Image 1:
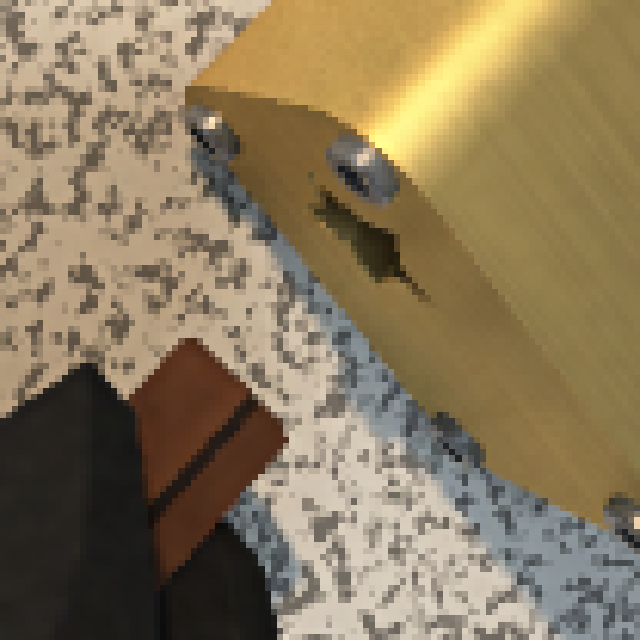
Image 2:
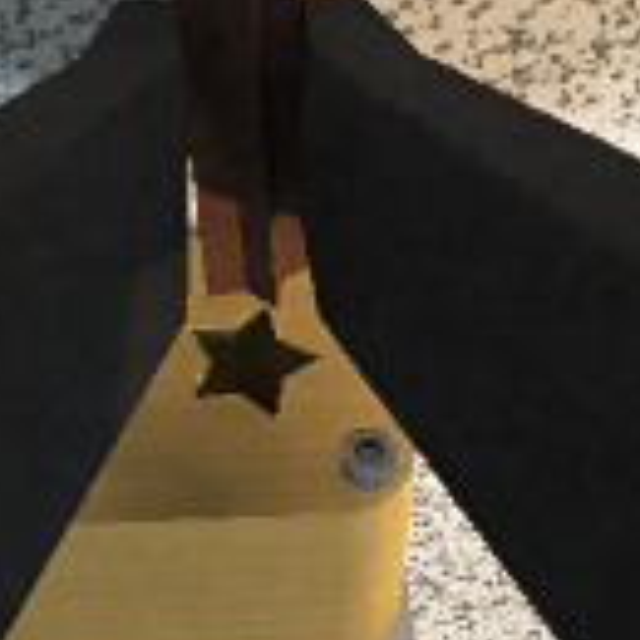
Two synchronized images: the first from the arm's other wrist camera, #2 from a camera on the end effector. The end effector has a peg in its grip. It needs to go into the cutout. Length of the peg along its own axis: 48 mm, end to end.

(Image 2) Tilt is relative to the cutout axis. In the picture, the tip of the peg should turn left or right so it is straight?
left
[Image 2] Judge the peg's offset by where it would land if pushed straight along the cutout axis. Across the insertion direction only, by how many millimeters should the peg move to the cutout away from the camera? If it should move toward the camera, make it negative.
+1.4 mm
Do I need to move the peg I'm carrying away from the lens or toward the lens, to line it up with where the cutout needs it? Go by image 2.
I need to move it away from the lens.
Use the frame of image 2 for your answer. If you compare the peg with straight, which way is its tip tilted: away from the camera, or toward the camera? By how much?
Toward the camera, 6 degrees
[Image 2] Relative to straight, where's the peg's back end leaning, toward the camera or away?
It's leaning away from the camera.
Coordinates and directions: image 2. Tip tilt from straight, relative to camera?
6° toward the camera.
